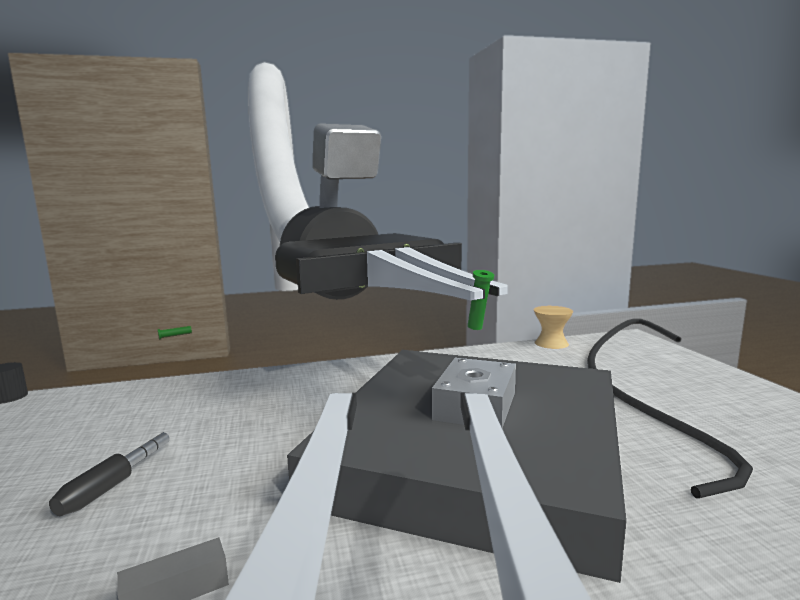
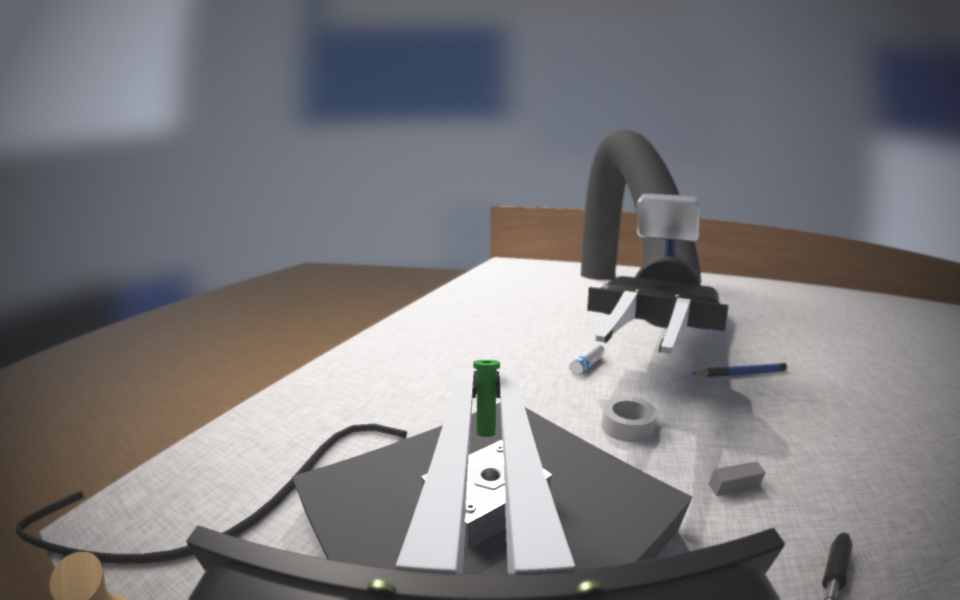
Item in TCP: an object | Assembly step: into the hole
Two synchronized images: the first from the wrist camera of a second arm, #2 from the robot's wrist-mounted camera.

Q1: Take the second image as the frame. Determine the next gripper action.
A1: Tilt the object's top 13° to the near side, pivoting on its lower end. Shift the object 2 mm right and 3 mm to the far side. Then guide it straight in.
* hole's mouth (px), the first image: (474, 374)
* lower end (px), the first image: (474, 326)
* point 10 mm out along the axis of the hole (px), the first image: (474, 355)
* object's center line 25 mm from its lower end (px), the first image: (482, 281)
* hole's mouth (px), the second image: (490, 474)
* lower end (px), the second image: (485, 433)
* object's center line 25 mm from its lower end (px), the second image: (486, 372)
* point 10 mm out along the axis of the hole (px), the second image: (491, 456)
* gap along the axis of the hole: 24 mm
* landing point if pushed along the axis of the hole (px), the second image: (485, 478)
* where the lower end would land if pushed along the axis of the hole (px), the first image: (474, 371)
